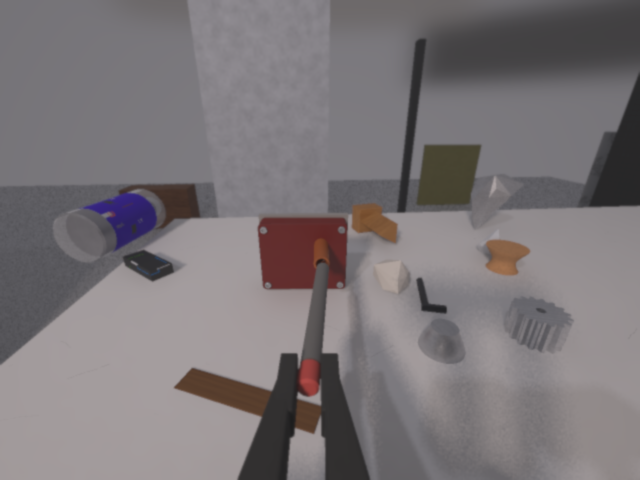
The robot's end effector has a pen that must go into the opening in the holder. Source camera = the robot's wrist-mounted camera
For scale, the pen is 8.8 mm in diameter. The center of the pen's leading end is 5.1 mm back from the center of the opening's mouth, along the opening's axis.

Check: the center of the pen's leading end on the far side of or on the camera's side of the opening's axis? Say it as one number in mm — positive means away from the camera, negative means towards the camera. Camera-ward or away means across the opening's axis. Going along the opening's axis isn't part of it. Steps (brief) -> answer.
Leading end at (323, 260), opening at (321, 263)
Gap along the axis ≈ 5.1 mm
Pushed straight in, it lands at (323, 257)
Its miss has a component of 6.6 px towards the camera
Scale that way ≈ 1.16 px/mm
Offset = 6.6 / 1.16 = 5.7 mm
=> -5.7
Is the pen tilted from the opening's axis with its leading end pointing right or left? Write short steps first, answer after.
Leading end at (323, 260)
50 mm back along its center line: (319, 295)
If it were straight, that would be at (325, 298)
The difference has a component of 6.0 px left
At about 1.7 px/mm, that's 6.0 / 1.7 = 3.5 mm
Its back end leans asin(3.5 / 50) = 4° that way, so its leading end points right
=> right
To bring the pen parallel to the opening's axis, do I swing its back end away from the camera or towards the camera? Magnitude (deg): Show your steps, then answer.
Leading end at (323, 260)
50 mm back along its center line: (319, 295)
If it were straight, that would be at (325, 298)
The difference has a component of 3.3 px towards the camera
At about 1.43 px/mm, that's 3.3 / 1.43 = 2.3 mm
Its back end leans asin(2.3 / 50) = 3° that way, so its leading end points away from the camera
=> away, 3°
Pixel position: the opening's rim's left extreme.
(315, 264)
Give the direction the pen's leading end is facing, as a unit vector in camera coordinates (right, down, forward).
[0.06, -0.35, 0.94]
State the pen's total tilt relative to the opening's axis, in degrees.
5°
